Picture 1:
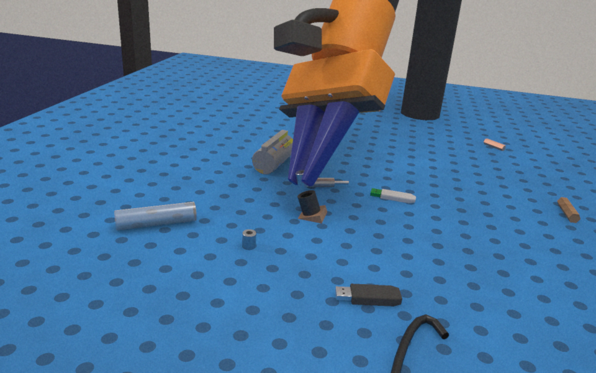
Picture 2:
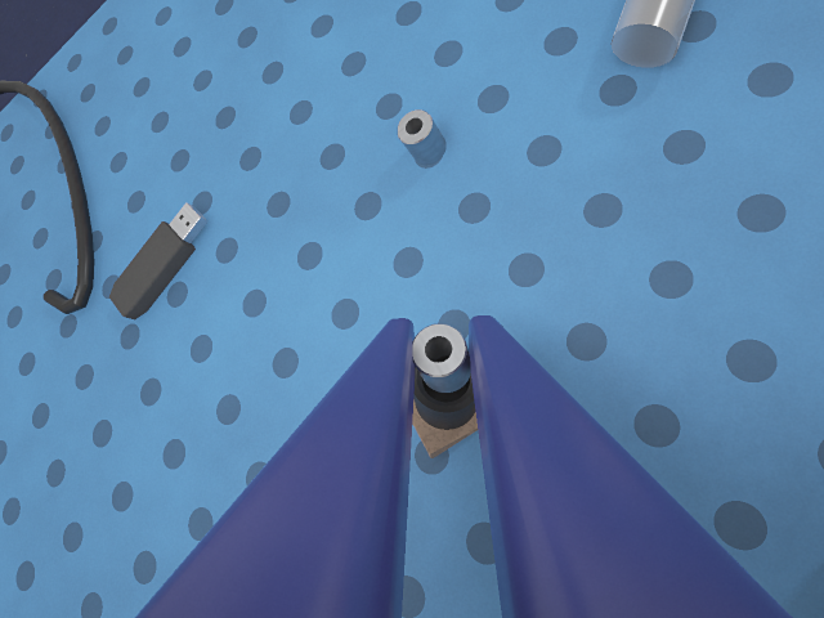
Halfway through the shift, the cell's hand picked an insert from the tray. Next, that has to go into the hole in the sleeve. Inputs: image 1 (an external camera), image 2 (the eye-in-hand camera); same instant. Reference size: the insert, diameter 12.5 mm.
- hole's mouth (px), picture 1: (306, 194)
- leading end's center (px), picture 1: (304, 185)
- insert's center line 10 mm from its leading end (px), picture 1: (302, 176)
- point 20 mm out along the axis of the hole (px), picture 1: (300, 176)
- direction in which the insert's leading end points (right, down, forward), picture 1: [0.17, 0.91, 0.38]
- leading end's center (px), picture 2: (446, 367)
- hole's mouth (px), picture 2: (445, 377)
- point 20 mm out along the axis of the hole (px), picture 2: (445, 350)
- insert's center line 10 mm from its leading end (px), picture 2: (441, 355)
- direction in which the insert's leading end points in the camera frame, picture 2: [0.17, 0.38, 0.91]
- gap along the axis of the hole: 9.7 mm
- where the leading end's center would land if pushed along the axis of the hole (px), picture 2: (446, 379)
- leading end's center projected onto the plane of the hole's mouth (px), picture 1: (306, 193)
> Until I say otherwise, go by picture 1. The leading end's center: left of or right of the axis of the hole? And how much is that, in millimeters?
right, 0.5 mm
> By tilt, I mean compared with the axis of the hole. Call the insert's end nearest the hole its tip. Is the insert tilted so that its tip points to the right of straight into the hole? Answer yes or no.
no
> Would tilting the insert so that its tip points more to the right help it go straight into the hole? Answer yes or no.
yes
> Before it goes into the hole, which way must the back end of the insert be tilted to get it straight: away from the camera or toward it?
The back end must be tilted 3° away from the camera.
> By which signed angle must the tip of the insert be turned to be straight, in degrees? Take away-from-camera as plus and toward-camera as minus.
-3°
